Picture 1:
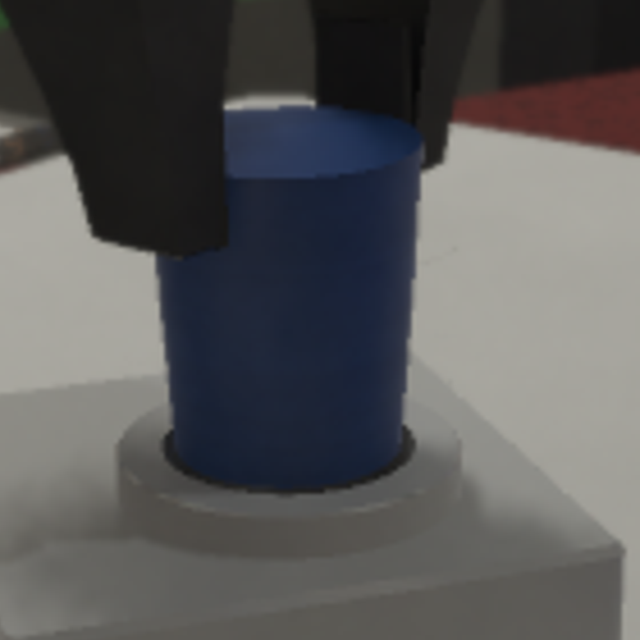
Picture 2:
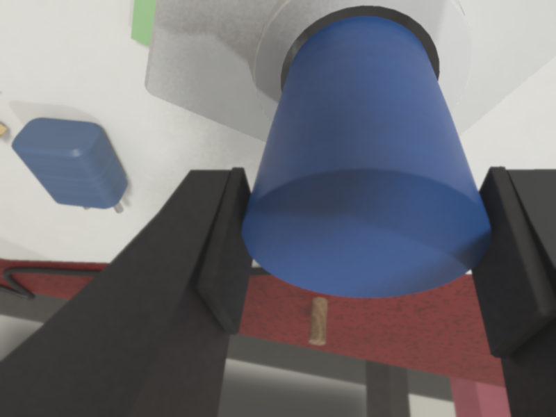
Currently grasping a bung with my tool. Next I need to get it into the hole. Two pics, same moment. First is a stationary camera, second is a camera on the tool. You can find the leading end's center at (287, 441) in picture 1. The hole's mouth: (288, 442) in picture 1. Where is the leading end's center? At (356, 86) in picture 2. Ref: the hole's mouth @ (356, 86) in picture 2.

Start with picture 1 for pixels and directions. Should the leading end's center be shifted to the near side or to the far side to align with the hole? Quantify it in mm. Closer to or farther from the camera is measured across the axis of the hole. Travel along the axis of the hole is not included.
0 mm
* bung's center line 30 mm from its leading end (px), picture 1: (284, 209)
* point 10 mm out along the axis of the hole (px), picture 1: (287, 367)
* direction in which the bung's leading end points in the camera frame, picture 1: [0.03, 0.93, 0.36]
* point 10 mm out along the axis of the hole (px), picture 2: (356, 117)
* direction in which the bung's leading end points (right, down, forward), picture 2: [0.13, -0.79, 0.60]
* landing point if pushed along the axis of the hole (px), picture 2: (356, 86)
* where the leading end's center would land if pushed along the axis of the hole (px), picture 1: (287, 442)
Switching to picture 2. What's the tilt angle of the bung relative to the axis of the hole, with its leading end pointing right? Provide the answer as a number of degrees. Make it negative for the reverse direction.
0
